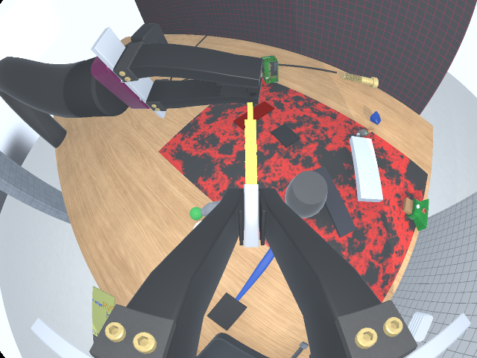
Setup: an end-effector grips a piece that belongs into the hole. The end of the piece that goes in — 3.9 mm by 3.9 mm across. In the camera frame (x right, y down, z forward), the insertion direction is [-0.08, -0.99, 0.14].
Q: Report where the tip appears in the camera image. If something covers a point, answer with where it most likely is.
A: (249, 103)

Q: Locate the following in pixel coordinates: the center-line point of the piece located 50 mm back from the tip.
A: (251, 172)

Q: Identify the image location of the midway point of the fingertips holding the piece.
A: (251, 203)

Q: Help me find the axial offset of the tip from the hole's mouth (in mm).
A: 9.2 mm

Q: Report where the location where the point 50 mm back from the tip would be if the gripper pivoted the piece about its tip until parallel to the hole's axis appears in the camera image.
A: (256, 171)

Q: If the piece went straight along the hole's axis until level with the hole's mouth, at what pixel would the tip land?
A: (248, 93)

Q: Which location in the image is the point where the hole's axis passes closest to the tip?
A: (254, 104)

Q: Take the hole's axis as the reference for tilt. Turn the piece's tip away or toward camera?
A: away

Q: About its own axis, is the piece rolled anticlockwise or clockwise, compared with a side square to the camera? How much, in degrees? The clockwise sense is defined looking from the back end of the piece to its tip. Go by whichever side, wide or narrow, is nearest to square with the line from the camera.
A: Can't tell exactly from this view: somewhere between 51.0° clockwise and 32.0° anticlockwise. A closer look or another angle would help.

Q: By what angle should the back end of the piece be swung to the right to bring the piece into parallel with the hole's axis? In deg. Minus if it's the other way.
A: 4.3

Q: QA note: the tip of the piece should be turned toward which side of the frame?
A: Left

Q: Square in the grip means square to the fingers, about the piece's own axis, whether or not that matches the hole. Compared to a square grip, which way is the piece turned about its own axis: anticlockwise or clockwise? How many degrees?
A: Can't tell exactly from this view: probably between 71.0° clockwise and 11.0° anticlockwise. A closer look or another angle would help.

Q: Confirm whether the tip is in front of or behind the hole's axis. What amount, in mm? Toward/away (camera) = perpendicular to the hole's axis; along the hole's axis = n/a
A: in front, 1.9 mm

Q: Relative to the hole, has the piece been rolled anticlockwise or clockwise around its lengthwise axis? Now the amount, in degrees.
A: Can't tell exactly from this view: somewhere between 11.0° clockwise and 71.0° anticlockwise. I'd look again from closer, or from another side.
